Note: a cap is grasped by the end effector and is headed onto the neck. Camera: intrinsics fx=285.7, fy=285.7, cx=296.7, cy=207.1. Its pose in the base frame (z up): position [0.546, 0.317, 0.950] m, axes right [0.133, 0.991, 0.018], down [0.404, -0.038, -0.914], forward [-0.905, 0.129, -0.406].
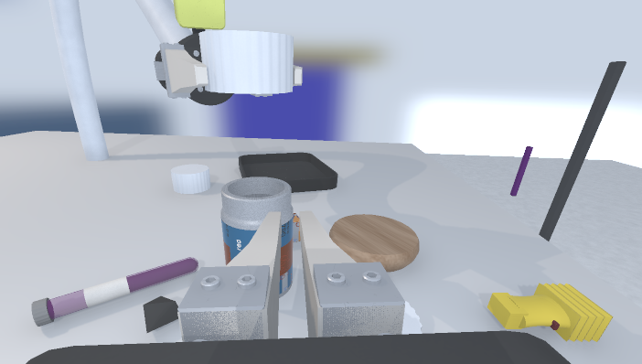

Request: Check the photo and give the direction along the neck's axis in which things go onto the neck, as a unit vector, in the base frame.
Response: [0.00, 0.00, -1.00]

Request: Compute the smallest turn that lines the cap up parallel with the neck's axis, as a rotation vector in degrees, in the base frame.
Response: [0, -2, 0]
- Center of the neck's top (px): [256, 187]
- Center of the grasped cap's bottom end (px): [249, 90]
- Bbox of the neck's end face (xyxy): [222, 176, 289, 199]
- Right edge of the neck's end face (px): [289, 185]
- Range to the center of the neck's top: 22.2 cm
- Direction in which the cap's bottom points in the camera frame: [-0.02, 0.90, 0.44]
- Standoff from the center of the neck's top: 68.5 mm
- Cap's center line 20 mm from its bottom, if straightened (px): [248, 56]
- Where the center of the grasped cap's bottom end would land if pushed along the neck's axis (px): [254, 186]
